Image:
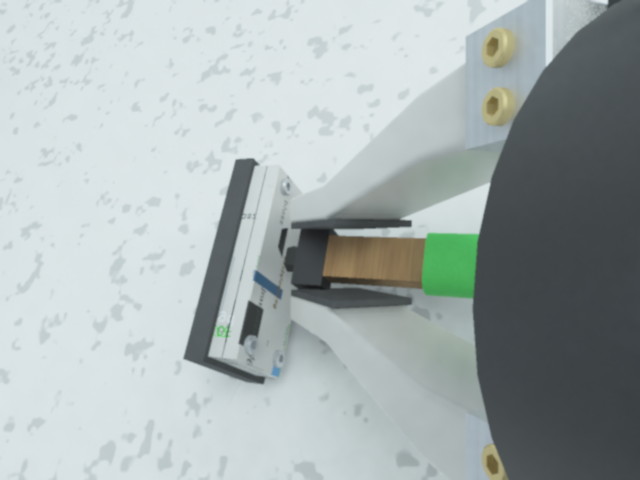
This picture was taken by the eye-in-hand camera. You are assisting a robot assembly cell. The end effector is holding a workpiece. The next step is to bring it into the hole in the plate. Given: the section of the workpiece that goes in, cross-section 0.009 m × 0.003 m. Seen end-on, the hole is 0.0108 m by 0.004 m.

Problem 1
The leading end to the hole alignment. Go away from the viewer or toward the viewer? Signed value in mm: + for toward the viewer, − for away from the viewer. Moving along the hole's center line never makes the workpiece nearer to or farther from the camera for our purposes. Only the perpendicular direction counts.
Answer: -2.1

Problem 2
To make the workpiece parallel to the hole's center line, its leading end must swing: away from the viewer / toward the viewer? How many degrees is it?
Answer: 2° away

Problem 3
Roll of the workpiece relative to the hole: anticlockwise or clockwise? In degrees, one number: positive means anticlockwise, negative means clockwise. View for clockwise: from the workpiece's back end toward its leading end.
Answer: 3

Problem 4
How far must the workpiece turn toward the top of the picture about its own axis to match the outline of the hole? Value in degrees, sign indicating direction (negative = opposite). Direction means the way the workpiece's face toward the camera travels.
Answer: 3

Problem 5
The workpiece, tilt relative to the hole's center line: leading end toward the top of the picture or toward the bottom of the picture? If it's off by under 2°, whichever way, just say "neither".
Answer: neither

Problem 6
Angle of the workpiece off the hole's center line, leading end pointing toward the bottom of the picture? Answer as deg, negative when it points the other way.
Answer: -1

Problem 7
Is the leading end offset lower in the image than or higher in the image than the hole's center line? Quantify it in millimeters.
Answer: 5.7 mm lower

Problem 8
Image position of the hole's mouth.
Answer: x=282, y=240

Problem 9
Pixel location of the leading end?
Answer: x=287, y=257

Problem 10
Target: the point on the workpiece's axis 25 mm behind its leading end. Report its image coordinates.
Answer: x=359, y=260

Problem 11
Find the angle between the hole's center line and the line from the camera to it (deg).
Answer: 62

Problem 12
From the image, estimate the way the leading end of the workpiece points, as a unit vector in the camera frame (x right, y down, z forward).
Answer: [-0.93, -0.03, 0.37]

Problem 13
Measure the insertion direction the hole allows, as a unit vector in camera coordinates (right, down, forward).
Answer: [-0.91, -0.01, 0.41]

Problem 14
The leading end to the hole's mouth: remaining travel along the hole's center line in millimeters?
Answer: 2.9 mm

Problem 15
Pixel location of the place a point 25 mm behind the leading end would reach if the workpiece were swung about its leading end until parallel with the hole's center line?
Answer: x=358, y=258

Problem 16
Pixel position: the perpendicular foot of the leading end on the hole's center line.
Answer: x=290, y=240

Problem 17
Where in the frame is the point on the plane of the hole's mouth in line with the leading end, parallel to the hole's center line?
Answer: x=279, y=257

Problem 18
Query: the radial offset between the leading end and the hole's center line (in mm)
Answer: 6.1
